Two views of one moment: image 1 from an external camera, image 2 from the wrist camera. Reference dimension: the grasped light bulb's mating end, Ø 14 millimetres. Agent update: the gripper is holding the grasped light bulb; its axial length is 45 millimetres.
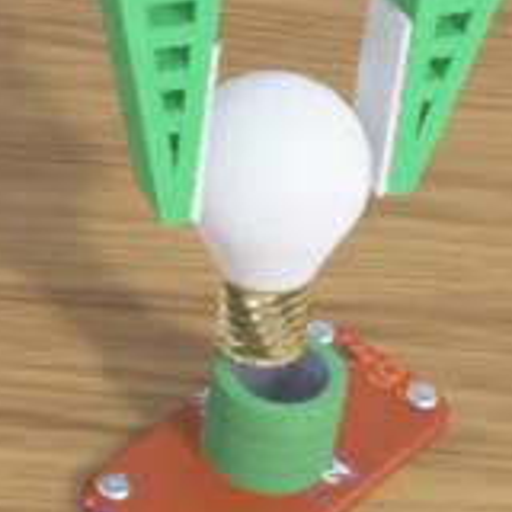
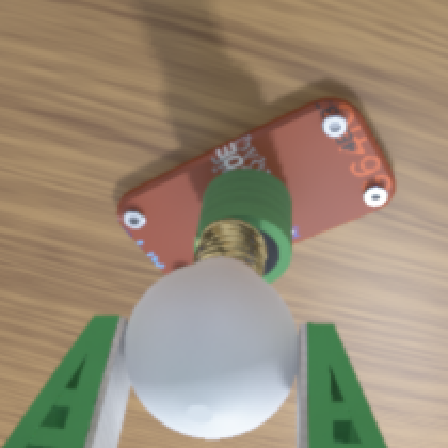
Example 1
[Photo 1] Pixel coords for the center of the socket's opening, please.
(280, 369)
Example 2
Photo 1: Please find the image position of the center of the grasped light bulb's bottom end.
(261, 343)
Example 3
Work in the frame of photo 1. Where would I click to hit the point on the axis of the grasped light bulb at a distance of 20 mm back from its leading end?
(268, 232)
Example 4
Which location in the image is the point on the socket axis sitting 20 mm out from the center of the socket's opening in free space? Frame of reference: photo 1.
(299, 269)
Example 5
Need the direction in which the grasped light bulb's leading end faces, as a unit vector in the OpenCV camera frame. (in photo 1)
[0.02, 0.88, 0.48]
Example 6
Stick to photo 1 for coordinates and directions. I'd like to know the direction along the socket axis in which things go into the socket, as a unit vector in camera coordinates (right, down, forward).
[-0.05, 0.80, 0.59]
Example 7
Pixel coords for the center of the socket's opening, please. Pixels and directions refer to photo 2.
(242, 253)
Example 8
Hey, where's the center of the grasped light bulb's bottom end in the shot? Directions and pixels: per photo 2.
(232, 246)
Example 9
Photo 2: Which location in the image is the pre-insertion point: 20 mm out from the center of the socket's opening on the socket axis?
(236, 326)
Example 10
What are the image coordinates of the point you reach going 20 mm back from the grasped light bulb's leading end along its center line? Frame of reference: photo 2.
(219, 308)
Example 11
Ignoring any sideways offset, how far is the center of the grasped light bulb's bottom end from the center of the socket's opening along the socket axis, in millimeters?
2.2 mm
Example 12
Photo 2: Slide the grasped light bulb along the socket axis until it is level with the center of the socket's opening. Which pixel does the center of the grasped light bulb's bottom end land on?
(233, 239)
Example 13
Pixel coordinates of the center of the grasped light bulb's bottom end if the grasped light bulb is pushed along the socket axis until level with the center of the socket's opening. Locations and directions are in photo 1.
(259, 354)
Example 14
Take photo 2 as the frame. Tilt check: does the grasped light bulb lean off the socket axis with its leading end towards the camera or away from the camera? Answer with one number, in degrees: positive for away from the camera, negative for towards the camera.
8
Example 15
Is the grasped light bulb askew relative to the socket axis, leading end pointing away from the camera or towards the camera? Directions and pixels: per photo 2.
away
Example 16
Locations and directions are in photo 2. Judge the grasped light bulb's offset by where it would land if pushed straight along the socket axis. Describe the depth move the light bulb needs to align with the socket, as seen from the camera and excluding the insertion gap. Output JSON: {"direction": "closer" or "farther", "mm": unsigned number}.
{"direction": "farther", "mm": 3.6}
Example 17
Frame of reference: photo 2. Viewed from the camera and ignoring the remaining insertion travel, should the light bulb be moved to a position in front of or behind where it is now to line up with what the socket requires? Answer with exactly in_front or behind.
behind
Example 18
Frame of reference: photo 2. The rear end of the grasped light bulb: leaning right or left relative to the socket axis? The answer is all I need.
left
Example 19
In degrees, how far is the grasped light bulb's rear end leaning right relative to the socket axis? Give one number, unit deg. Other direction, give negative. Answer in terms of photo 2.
-3
